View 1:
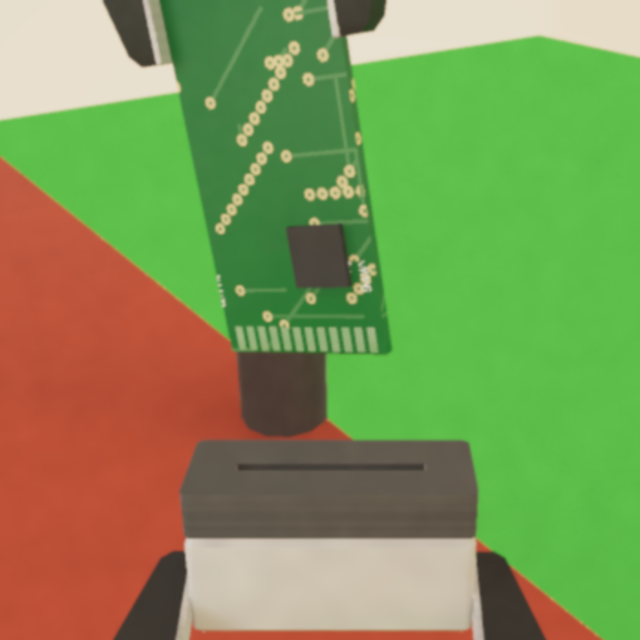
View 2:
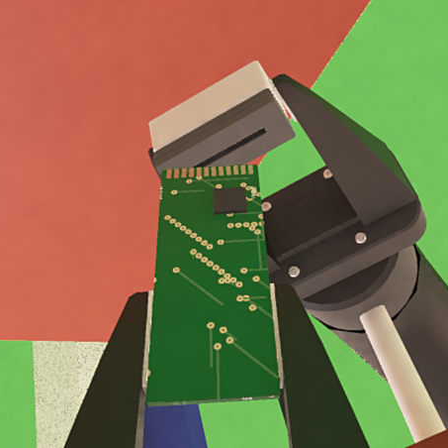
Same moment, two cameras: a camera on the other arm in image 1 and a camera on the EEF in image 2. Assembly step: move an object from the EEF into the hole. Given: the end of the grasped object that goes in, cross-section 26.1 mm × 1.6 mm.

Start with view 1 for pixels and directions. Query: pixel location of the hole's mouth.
(331, 465)
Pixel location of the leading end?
(309, 351)
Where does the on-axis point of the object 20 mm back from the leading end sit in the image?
(284, 213)
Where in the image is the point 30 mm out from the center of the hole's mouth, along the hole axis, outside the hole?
(326, 260)
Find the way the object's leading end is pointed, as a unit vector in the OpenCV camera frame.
[0.14, 0.92, 0.36]
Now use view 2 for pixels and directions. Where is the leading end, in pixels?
(209, 168)
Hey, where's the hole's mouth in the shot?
(226, 151)
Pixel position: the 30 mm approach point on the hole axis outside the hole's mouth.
(247, 223)
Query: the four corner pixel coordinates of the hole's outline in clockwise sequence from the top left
(186, 170), (263, 128), (266, 132), (190, 175)
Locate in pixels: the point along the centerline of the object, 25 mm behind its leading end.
(210, 236)
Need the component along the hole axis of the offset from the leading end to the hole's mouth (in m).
0.014
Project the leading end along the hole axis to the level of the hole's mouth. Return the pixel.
(201, 137)
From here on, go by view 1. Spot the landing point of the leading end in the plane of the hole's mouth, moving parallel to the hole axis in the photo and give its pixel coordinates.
(312, 436)
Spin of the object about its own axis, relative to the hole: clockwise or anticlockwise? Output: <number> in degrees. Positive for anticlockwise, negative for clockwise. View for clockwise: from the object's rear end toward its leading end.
-26
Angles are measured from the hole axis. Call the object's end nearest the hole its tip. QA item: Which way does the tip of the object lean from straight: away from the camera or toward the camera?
The tip leans 4° toward the camera.
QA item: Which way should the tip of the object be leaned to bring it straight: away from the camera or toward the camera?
The tip should be leaned 4° away from the camera.
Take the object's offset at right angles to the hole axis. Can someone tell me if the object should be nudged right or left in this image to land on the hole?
It should be nudged right.
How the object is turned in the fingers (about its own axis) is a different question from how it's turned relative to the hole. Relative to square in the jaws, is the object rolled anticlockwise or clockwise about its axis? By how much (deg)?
0°
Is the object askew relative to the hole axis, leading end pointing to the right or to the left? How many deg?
8° right
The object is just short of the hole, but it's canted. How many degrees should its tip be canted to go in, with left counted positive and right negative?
+8°
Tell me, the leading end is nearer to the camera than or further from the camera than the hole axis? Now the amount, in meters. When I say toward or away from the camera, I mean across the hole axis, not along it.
0.009 m further
